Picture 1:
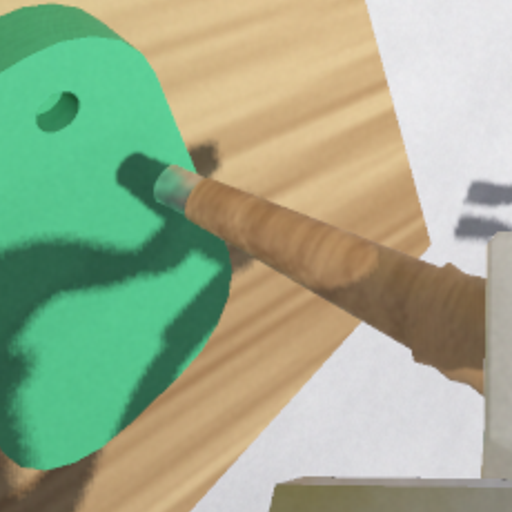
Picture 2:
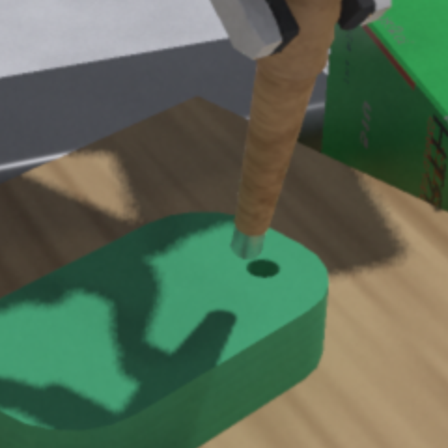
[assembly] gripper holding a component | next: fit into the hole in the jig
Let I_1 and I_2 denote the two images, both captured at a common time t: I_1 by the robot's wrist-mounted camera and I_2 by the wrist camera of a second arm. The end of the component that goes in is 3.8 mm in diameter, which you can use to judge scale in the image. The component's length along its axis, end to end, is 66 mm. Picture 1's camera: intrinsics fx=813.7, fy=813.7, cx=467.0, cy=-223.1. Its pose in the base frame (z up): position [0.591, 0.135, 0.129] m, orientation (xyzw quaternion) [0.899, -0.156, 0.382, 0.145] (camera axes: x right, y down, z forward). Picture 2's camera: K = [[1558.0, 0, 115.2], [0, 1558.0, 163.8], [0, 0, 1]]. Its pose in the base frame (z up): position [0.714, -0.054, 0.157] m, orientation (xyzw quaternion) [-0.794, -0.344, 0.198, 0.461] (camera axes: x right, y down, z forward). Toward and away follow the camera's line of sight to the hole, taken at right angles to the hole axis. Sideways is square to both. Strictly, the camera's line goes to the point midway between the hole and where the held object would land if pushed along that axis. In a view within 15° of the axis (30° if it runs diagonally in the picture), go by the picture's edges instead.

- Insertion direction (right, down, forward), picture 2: [0.00, 0.87, 0.50]
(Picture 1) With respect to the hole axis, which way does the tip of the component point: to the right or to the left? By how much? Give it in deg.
Left, 13°
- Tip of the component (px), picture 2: [246, 248]
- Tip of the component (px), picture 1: [166, 182]
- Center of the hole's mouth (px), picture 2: [262, 267]
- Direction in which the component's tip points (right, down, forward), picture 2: [-0.09, 0.68, 0.72]
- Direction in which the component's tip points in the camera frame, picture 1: [-0.90, -0.15, 0.41]
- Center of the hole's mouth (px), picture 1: [58, 112]
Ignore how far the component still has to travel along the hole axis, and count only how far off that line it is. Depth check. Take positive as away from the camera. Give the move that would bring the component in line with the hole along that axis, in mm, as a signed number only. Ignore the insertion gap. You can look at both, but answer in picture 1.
-9.9
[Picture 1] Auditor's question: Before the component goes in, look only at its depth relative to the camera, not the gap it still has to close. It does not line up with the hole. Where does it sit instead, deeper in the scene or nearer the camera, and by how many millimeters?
Deeper in the scene, 9.9 mm
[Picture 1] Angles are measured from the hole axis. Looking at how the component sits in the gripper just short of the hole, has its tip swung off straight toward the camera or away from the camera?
Its tip has swung 12° toward the camera.
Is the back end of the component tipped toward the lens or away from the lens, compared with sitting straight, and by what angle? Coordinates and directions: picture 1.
Away from the lens, 12°
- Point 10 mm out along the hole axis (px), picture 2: [266, 202]
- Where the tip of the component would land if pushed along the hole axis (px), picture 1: [127, 144]
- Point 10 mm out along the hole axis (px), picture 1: [99, 154]
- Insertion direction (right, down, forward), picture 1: [-0.73, -0.14, 0.67]
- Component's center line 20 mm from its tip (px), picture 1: [320, 256]
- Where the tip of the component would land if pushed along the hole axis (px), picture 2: [242, 310]
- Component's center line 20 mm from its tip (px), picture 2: [272, 134]
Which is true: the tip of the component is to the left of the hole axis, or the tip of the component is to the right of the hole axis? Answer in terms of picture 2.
Left
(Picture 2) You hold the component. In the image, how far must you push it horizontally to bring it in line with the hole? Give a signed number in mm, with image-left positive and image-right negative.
-2.3 mm
